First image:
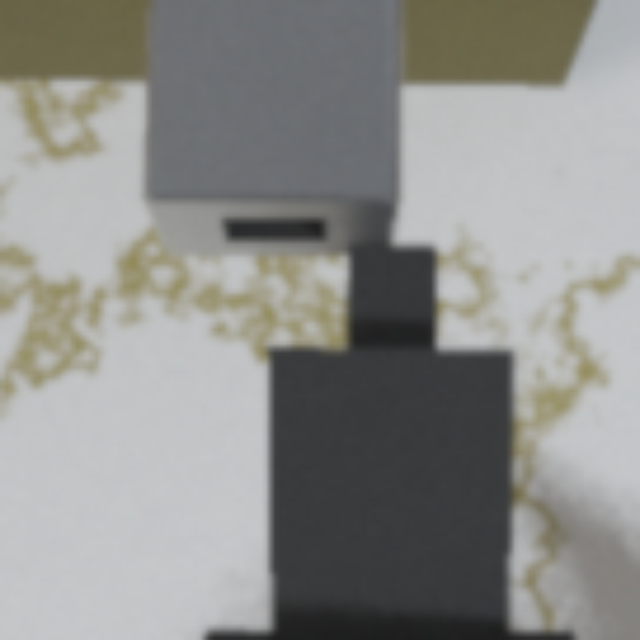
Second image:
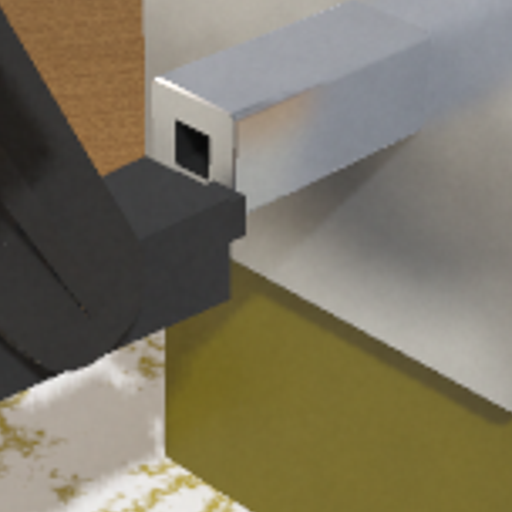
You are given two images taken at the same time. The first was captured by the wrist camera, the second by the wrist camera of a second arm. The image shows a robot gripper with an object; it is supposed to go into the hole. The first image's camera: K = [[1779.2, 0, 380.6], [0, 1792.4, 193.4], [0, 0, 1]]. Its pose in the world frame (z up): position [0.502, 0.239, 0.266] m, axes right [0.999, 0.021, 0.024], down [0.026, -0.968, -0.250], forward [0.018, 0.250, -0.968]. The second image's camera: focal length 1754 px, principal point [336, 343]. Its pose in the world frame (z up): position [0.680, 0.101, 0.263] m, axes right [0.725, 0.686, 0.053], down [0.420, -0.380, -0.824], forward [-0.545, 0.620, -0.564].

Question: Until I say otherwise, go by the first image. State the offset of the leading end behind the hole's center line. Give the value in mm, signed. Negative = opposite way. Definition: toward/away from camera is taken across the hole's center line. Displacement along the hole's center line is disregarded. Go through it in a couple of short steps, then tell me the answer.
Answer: The first image: leading end at [391, 253], hole at [275, 230]
The second image: leading end at [230, 207], hole at [191, 149]
Let g be the gap along the axis, d the offset away from the first image's camera, and s the offset to the right in the first image
s ≈ 9.5 mm
In the first image it looks 1.7 mm out along the axis: 0.97 g + 0.23 d - 0.01 s = 1.7
In the second image it looks 10.8 mm across the axis (down is positive): 0.8 d + 0.6 s = 10.8
Solving: g = 0.3 mm, d = 6.4 mm
So: 6.4
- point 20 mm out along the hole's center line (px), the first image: [270, 486]
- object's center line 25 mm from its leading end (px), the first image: [390, 563]
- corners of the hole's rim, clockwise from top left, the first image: [220, 217], [327, 218], [327, 242], [226, 241]
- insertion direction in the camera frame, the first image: [0.00, -0.97, 0.25]
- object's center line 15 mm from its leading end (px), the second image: [161, 239]
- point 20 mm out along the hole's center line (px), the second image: [97, 191]
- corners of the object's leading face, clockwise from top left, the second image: [215, 179], [247, 195], [246, 235], [215, 219]
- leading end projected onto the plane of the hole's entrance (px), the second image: [232, 206]
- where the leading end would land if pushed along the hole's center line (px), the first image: [391, 249]
